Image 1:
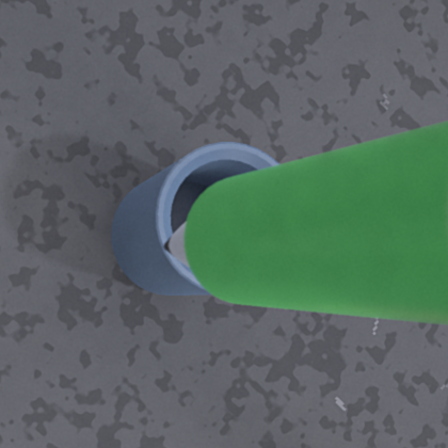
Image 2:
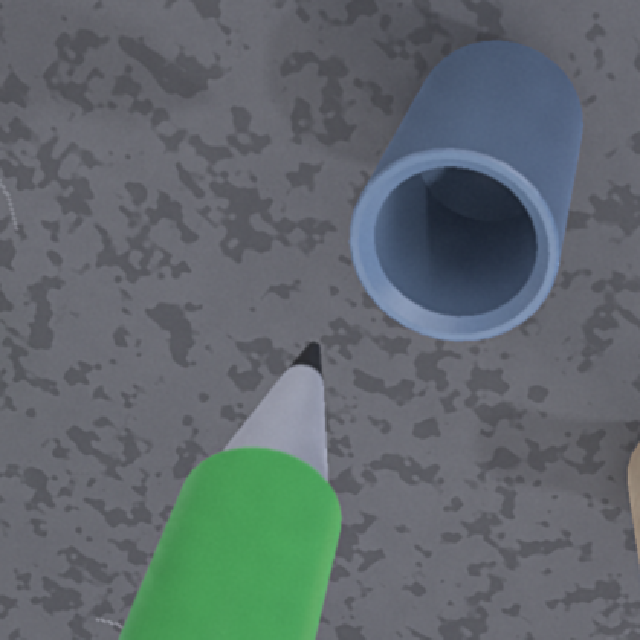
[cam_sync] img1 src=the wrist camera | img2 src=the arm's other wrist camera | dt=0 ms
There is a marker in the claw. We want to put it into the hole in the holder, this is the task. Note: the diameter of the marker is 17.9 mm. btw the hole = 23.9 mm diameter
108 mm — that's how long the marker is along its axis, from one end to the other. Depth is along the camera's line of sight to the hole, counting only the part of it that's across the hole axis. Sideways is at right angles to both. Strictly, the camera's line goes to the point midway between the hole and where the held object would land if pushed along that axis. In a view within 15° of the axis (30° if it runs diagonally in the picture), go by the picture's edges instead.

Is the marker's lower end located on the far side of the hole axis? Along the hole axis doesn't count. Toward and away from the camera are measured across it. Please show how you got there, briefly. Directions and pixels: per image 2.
Image 2: leading end at (313, 347), hole at (453, 248)
Image 1: leading end at (168, 246), hole at (230, 218)
Let g be the gap along the axis, d the offset away from image 2's camera, and s the offset to the right in image 2
s ≈ -12.2 mm
In image 2 it looks 18.8 mm out along the axis: 0.45 g + 0.89 d + 0.06 s = 18.8
In image 1 it looks -11.9 mm out along the axis: 0.3 g - 0.64 d + 0.71 s = -11.9
Solving: g = 17.3 mm, d = 13.2 mm
Answer: Yes
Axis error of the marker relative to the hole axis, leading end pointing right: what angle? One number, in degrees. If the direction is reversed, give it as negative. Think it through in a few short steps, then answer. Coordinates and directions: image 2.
Leading end at (313, 347)
50 mm back along its center line: (230, 606)
If it were straight, that would be at (189, 593)
The difference has a component of 42.8 px right
At about 10.04 px/mm, that's 42.8 / 10.04 = 4.3 mm
Its tail end leans asin(4.3 / 50) = 5° that way, so its leading end points left
Answer: -5
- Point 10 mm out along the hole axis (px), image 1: (246, 213)
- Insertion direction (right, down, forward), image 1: [-0.23, 0.00, 0.97]
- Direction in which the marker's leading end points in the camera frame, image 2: [0.03, -0.42, 0.91]
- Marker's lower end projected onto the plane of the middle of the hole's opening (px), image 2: (343, 289)
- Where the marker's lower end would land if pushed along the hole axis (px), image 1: (148, 251)
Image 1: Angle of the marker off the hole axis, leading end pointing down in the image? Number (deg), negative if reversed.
-2
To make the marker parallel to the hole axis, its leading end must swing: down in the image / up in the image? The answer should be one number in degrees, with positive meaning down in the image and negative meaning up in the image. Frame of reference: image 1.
2
